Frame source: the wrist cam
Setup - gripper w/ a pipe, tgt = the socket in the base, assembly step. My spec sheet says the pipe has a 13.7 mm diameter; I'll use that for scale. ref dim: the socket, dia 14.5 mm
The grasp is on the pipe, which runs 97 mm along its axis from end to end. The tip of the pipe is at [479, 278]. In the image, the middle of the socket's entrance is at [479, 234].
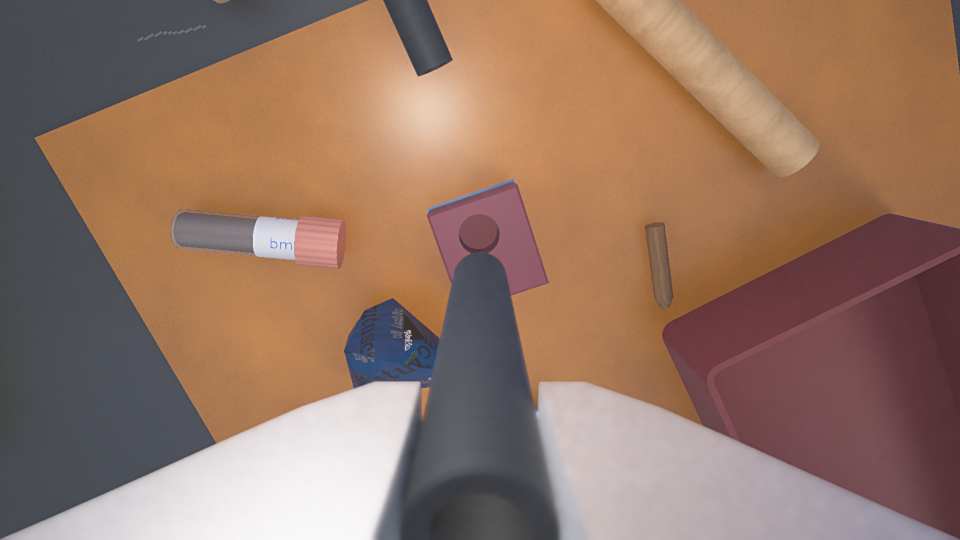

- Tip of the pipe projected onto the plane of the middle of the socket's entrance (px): [475, 244]

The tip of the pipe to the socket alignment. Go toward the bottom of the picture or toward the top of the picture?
Up

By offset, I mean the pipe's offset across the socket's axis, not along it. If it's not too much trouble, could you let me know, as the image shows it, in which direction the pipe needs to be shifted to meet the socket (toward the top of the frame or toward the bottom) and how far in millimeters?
Toward the top of the frame, 3.6 mm
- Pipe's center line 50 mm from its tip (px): [479, 346]
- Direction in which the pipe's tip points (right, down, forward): [0.00, -0.21, 0.98]

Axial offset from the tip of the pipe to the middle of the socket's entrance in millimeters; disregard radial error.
Unclear from nearly end-on: probably 50 to 70 mm. A look from the side would help.

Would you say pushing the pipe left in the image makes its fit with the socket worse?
Yes

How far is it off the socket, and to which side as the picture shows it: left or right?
1.4 mm to the left
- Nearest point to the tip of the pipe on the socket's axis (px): [485, 264]

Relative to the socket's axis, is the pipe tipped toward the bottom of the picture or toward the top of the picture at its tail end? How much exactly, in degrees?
Down, 1°
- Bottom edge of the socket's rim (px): [479, 254]

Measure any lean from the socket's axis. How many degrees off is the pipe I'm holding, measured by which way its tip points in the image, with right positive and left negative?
2°
